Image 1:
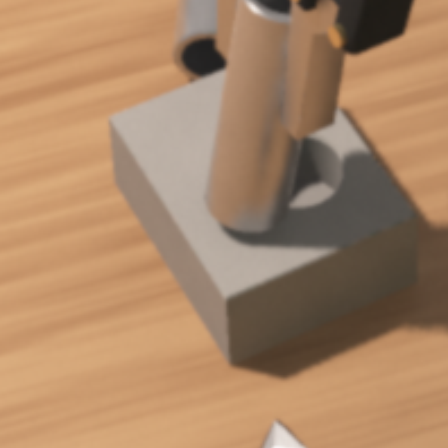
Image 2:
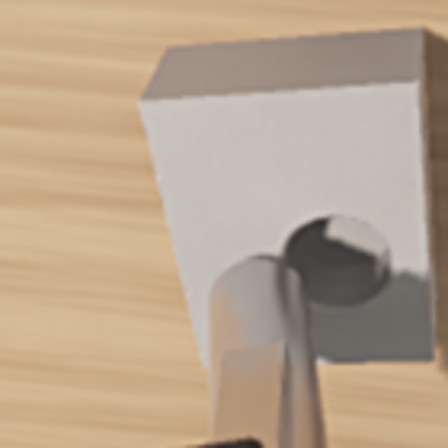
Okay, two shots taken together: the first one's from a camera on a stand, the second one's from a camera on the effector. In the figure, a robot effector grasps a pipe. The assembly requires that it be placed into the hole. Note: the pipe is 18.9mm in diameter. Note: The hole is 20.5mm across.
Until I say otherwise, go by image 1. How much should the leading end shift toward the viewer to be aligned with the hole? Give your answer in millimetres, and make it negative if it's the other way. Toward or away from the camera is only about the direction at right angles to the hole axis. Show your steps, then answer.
Image 1: leading end at (246, 200), hole at (297, 169)
Image 2: leading end at (258, 301), hole at (337, 265)
Let g be the gap along the axis, d the offset away from image 1's camera, and s the offset to the right in image 1
s ≈ -11.6 mm
In image 1 it looks -6.5 mm out along the axis: 0.64 g + 0.77 d + 0.01 s = -6.5
In image 2 it looks 8.8 mm out along the axis: 0.57 g - 0.8 d + 0.18 s = 8.8
Solving: g = 3.4 mm, d = -11.2 mm
So: -11.2
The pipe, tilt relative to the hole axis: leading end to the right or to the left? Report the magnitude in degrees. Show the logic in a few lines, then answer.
Leading end at (246, 200)
50 mm back along its center line: (277, 33)
If it were straight, that would be at (238, 47)
The difference has a component of 39.8 px to the right
At about 4.76 px/mm, that's 39.8 / 4.76 = 8.4 mm
Its tail end leans asin(8.4 / 50) = 10° that way, so its leading end points to the left
So: left, 10°
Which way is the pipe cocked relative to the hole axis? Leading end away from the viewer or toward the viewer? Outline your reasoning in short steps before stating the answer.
Leading end at (246, 200)
50 mm back along its center line: (277, 33)
If it were straight, that would be at (238, 47)
The difference has a component of 15.2 px away from the viewer
At about 3.55 px/mm, that's 15.2 / 3.55 = 4.3 mm
Its tail end leans asin(4.3 / 50) = 5° that way, so its leading end points toward the viewer
So: toward
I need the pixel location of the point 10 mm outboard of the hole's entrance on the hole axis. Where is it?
(296, 139)
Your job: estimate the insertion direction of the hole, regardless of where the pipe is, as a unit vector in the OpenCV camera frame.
[0.05, 0.76, 0.65]
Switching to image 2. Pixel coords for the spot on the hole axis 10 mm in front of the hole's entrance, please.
(332, 297)
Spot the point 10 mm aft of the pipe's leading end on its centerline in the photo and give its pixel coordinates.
(260, 332)
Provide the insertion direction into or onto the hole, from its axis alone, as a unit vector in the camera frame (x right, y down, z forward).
[0.11, -0.65, 0.75]
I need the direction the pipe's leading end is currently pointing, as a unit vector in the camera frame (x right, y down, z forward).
[-0.08, -0.63, 0.77]
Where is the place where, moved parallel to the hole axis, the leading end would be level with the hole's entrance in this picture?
(260, 290)
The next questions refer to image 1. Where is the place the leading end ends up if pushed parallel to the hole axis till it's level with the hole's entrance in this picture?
(247, 210)
